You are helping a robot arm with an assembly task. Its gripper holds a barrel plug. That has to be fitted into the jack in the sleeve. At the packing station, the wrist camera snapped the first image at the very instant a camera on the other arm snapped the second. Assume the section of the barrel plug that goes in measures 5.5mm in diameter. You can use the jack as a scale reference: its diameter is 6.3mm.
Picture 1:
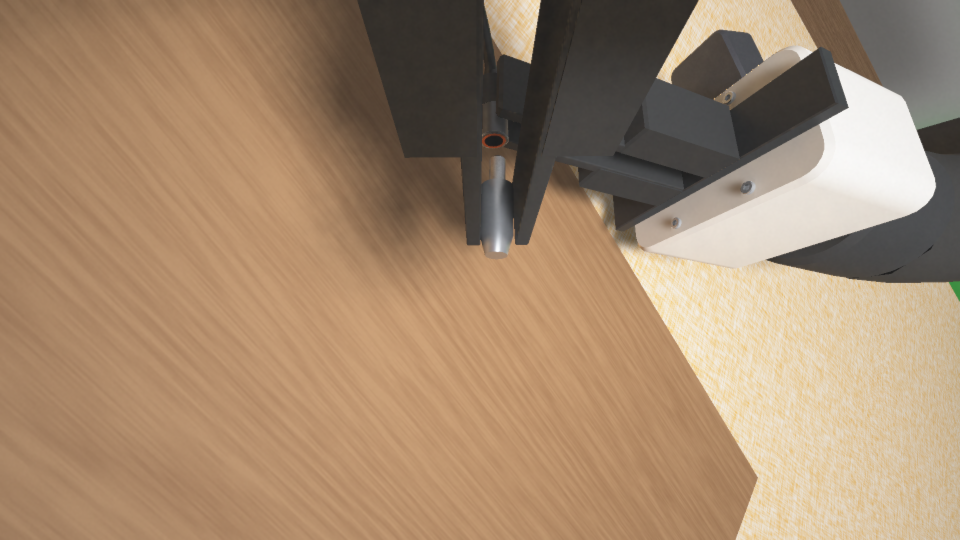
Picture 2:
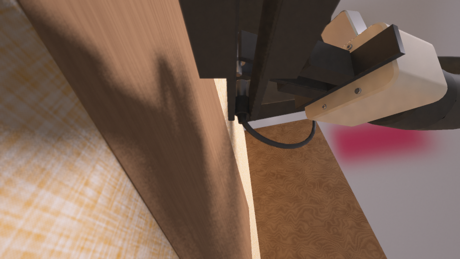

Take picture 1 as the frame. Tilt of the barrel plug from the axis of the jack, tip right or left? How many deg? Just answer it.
right, 2 degrees
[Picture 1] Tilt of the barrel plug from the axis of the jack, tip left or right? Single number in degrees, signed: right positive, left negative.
2
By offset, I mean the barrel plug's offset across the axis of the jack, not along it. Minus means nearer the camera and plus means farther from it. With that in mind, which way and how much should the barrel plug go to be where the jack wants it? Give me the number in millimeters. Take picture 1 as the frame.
-3.1 mm
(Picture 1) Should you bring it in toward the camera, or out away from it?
In toward the camera
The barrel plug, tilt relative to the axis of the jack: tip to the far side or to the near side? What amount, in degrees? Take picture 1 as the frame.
far side, 1 degree
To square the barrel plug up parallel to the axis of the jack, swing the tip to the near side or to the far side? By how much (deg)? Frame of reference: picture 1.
near side, 1 degree
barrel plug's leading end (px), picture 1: (497,158)
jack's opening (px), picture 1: (493,141)
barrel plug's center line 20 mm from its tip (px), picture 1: (496,211)
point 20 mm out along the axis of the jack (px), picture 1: (495,194)
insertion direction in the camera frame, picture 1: [-0.02, -0.95, 0.30]
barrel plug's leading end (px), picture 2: (238,75)
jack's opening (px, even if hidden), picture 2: (241,82)
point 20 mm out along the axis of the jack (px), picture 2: (241,58)
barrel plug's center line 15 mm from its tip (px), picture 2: (237,57)
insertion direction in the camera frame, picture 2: [0.00, 0.96, -0.28]
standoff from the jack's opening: 4.8 mm
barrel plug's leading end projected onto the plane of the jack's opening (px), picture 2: (238,81)
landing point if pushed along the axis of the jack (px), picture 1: (497,146)
